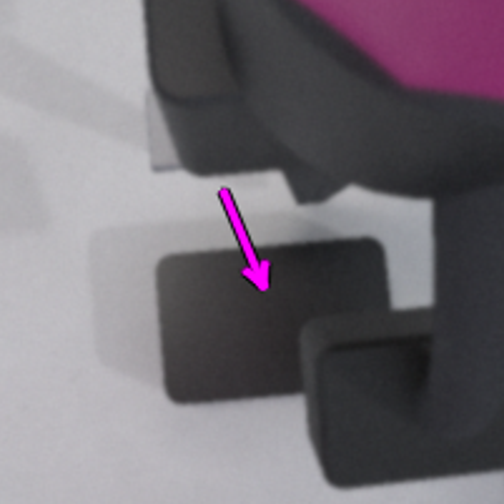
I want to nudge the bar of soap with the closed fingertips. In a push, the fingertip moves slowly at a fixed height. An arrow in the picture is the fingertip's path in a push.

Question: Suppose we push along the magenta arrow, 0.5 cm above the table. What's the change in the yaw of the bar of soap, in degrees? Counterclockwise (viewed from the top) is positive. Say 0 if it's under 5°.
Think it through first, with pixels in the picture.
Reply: The push goes from (224, 192) to (263, 285).
In the picture, it goes mostly down.
The center of mass is at (274, 320).
The push's line passes through the center of mass.
Pushing down, through the center of mass, slides it with almost no turn.
Answer: 0
